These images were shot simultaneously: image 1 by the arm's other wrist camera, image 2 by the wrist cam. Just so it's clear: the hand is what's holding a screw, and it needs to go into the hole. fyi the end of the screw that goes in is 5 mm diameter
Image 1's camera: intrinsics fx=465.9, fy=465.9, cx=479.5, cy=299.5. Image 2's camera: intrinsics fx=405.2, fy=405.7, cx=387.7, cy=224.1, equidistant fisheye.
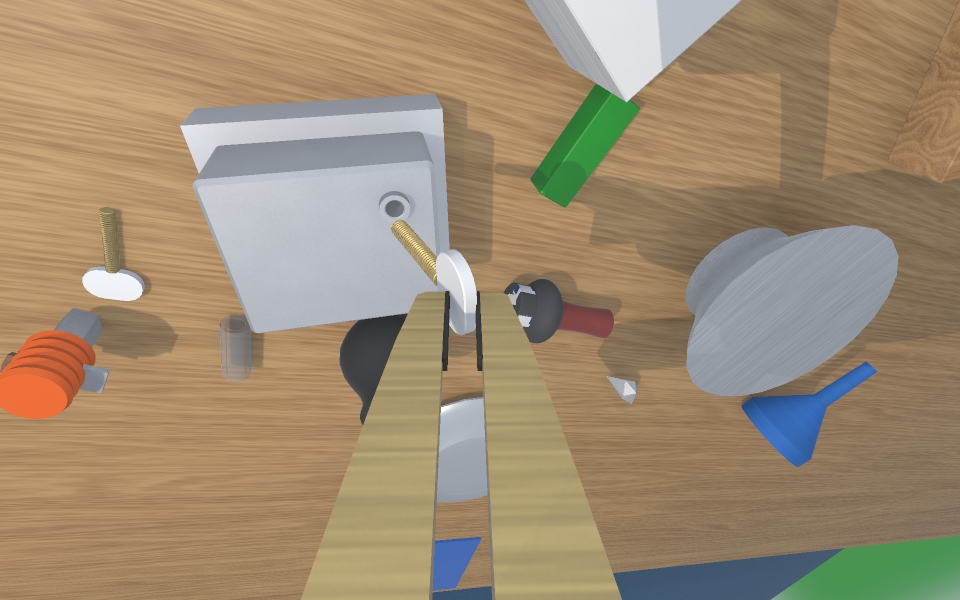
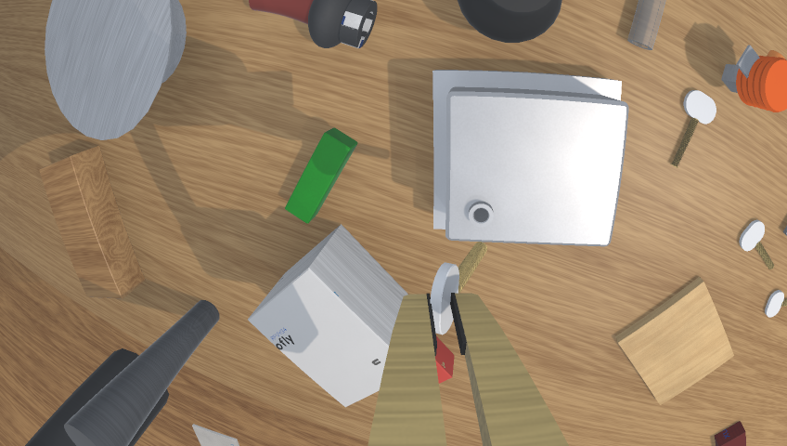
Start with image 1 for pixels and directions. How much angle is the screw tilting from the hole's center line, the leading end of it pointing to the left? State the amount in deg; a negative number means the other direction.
17
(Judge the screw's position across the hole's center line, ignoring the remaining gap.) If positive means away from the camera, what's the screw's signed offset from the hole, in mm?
-4.3 mm
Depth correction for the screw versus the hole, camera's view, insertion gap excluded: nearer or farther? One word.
farther
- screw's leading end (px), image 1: x=398, y=227
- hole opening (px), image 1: x=394, y=209
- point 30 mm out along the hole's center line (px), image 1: x=402, y=260
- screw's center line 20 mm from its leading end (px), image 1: x=428, y=261
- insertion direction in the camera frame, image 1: [-0.21, -0.61, 0.77]
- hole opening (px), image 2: x=481, y=215
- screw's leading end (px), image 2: x=480, y=247
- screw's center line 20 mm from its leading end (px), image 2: x=462, y=274
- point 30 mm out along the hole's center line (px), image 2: x=483, y=249
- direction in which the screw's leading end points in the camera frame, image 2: [0.47, -0.36, 0.81]
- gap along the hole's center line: 19.6 mm
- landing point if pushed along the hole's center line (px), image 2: x=479, y=225
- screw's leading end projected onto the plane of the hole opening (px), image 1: x=394, y=196
